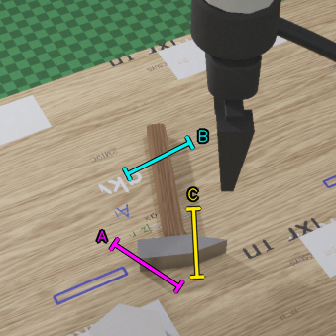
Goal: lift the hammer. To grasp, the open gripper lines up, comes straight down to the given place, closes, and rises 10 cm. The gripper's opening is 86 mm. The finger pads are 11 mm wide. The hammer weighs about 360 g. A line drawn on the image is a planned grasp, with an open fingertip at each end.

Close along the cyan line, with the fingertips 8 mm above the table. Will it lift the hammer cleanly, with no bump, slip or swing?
No
